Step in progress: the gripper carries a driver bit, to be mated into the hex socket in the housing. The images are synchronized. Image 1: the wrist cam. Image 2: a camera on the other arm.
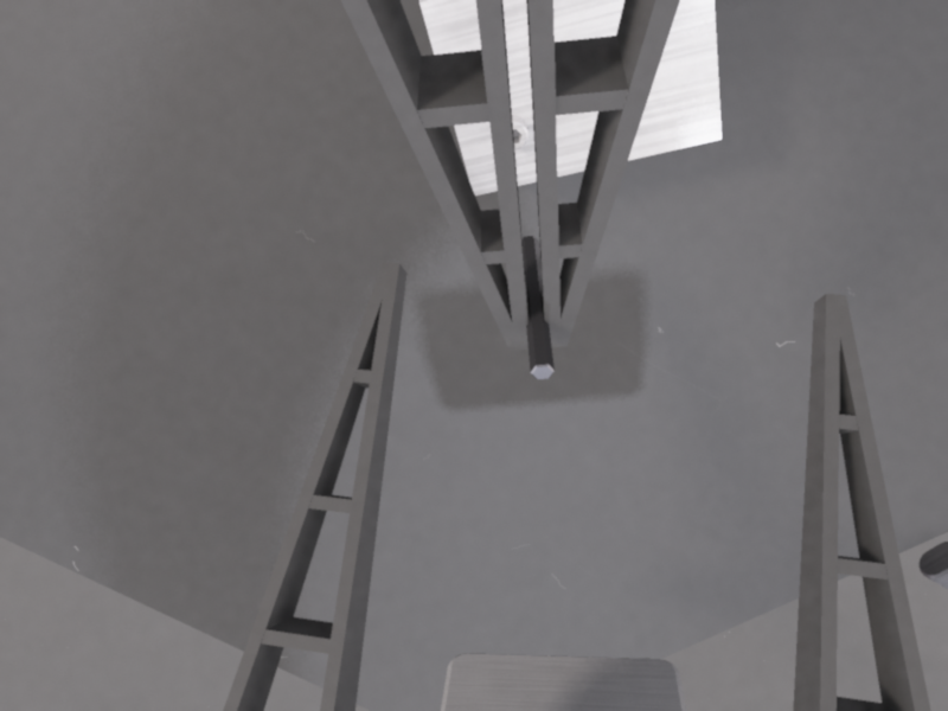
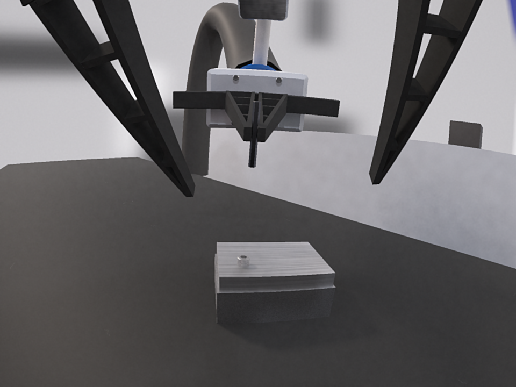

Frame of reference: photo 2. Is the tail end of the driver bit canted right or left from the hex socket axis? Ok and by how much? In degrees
1 degree right

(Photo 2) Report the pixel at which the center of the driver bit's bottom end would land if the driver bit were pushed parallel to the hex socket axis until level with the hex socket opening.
(246, 258)

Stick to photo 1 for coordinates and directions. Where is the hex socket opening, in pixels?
(513, 136)

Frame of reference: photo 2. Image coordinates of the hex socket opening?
(243, 256)

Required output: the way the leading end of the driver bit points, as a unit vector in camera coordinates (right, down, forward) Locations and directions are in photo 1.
[-0.01, -0.73, 0.68]

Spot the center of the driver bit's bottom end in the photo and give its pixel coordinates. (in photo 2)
(251, 167)

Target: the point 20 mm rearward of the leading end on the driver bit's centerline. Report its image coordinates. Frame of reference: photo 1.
(537, 319)

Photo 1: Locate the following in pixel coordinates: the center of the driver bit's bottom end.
(529, 242)

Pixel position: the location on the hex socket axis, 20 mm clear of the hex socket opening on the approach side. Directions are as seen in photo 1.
(515, 172)

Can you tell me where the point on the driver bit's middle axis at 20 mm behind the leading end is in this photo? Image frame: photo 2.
(255, 126)

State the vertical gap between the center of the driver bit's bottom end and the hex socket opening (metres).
0.048

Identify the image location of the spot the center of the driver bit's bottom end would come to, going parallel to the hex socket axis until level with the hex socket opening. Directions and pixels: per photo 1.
(521, 141)

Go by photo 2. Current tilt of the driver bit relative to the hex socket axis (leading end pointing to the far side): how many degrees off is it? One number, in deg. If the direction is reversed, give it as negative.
9

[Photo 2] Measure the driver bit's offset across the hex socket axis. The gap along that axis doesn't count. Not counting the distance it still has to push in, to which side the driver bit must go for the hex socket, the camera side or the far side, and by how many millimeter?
To the far side, 1 mm.

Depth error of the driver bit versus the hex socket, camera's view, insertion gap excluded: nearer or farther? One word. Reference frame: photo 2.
nearer

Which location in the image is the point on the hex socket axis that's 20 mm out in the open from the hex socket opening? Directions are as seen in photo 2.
(245, 221)

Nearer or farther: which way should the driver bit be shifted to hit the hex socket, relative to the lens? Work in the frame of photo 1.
Nearer
